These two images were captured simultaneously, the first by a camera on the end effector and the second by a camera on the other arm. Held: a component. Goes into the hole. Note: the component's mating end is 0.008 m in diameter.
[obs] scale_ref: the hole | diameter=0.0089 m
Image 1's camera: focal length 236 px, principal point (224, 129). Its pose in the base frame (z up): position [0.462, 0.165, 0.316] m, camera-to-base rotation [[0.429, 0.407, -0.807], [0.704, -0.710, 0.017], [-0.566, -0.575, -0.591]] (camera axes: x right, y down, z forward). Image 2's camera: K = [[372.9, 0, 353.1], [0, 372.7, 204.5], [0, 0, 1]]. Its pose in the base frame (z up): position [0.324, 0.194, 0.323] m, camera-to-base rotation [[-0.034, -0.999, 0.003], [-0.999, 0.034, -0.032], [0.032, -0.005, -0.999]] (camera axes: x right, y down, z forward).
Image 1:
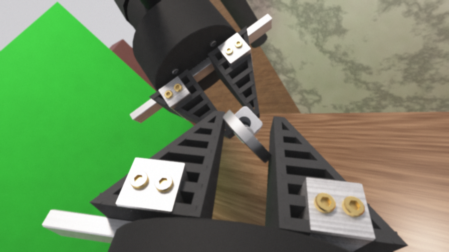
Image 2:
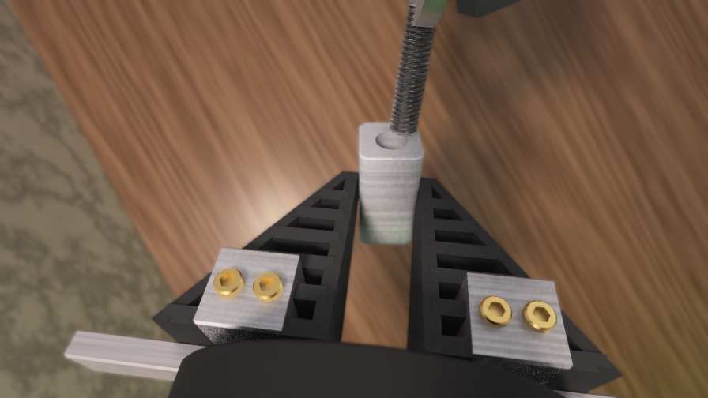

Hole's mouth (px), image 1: (244, 123)
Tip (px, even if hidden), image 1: (244, 130)
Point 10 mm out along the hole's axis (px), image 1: (244, 120)
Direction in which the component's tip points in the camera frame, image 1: [0.05, -0.06, 1.00]
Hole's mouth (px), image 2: (391, 140)
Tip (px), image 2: (402, 130)
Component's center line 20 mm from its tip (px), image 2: (415, 56)
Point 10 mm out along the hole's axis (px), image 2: (393, 107)
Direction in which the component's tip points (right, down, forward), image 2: [-0.08, 0.81, 0.58]
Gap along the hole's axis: 0.8 mm
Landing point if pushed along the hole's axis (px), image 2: (402, 132)
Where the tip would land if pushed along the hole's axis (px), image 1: (244, 130)

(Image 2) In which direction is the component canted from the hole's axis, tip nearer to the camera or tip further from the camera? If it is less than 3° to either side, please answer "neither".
Nearer

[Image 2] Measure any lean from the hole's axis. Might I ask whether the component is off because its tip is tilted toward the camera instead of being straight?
Yes

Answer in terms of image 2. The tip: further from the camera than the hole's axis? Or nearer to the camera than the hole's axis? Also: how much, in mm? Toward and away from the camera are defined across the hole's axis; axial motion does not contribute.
4.2 mm further

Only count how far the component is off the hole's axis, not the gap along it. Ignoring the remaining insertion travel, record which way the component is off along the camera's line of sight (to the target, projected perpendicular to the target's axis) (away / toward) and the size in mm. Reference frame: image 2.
Away, 4.2 mm

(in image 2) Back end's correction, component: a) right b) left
b

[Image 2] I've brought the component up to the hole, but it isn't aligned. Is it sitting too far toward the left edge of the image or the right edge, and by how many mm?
The right edge, 2.9 mm

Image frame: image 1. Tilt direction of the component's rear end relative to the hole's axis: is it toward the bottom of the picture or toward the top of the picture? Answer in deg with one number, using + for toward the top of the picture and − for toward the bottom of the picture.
-10

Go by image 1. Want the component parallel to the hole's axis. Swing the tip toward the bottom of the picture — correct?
Yes
